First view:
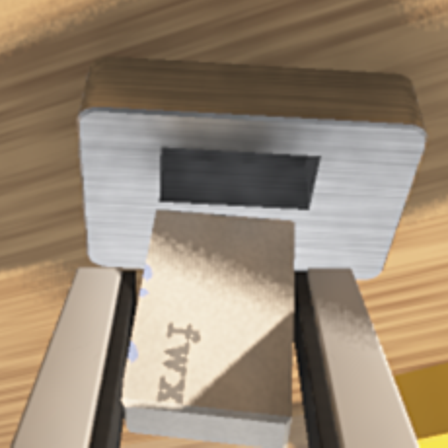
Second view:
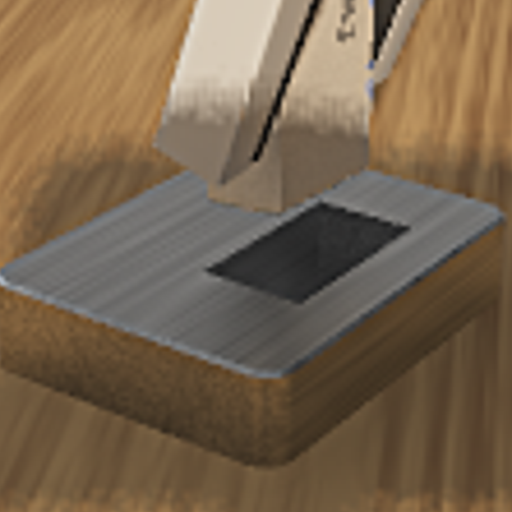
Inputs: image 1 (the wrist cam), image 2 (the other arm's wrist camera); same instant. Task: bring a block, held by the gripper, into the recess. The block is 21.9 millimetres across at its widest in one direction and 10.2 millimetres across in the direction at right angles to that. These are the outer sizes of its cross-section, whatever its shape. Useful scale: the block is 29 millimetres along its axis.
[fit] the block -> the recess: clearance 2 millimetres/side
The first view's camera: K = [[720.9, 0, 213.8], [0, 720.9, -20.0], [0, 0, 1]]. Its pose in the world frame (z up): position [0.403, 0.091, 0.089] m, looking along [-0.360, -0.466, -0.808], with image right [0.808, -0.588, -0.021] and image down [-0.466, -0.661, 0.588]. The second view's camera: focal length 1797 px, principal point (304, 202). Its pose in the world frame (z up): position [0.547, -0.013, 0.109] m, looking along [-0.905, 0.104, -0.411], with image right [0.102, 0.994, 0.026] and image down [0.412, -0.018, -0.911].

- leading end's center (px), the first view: (225, 230)
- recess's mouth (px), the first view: (237, 179)
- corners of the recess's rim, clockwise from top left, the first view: (160, 147), (321, 156), (309, 210), (159, 202)
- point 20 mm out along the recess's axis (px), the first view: (238, 293)
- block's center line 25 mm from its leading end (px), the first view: (208, 395)
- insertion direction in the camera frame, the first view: [0.02, -0.59, 0.81]
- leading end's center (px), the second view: (290, 187)
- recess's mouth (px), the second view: (310, 249)
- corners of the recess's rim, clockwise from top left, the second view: (202, 271), (320, 201), (412, 228), (300, 304)
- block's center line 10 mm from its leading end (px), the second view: (291, 109)
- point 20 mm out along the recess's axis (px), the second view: (315, 98)
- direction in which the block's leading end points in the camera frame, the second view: [-0.02, 0.95, 0.32]
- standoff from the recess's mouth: 7 mm
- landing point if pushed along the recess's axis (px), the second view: (289, 235)
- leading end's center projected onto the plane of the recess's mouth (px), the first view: (225, 195)
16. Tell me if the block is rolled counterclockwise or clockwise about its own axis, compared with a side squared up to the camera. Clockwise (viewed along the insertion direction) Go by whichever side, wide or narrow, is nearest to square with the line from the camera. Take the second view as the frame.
clockwise
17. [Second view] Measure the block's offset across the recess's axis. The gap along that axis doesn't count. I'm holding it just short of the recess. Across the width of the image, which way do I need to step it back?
To the right.
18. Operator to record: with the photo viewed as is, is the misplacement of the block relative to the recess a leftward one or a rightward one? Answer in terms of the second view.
Leftward
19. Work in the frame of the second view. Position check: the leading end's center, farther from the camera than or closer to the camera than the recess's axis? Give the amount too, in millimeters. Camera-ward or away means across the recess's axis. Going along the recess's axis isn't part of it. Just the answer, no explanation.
farther, 4 mm
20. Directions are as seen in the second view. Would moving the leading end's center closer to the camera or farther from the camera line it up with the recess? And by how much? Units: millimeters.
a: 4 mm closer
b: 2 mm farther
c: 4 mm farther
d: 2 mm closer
a
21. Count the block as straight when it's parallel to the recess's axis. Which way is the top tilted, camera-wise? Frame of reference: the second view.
Away from the camera.
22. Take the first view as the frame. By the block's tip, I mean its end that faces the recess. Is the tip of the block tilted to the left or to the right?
The tip is tilted to the right.
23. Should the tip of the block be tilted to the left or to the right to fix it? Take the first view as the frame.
The tip should be tilted to the left.
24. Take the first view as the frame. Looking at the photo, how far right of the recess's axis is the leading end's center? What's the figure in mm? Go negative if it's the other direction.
-2
